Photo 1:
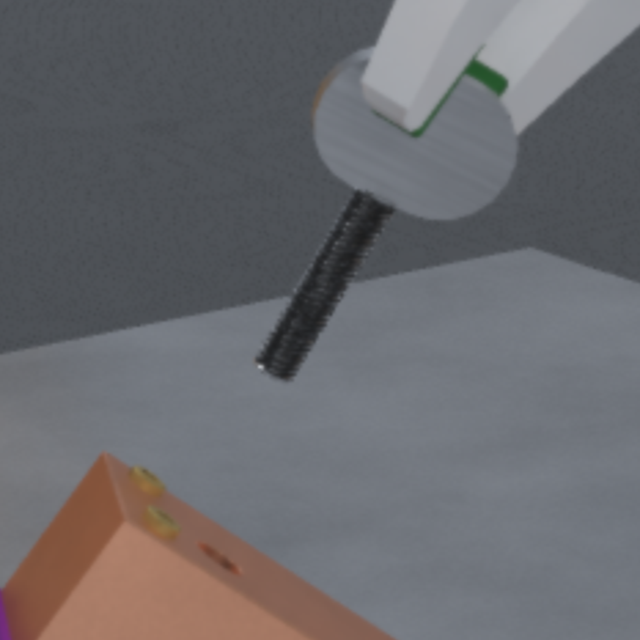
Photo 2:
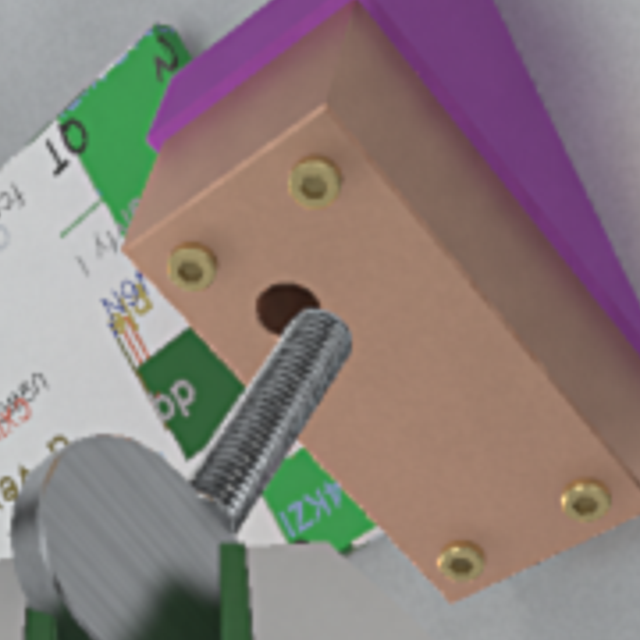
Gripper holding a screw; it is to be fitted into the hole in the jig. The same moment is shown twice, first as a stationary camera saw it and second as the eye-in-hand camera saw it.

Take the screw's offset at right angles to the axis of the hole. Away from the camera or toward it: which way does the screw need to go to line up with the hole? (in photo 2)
away
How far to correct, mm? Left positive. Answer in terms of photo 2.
4 mm
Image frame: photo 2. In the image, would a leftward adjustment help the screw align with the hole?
Yes
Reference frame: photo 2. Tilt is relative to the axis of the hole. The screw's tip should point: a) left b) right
a
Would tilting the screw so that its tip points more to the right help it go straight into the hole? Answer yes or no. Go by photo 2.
no
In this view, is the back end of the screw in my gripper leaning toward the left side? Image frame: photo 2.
Yes
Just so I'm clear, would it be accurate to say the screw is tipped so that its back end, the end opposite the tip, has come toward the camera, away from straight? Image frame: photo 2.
No
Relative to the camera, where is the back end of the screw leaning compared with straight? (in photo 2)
Away from the camera
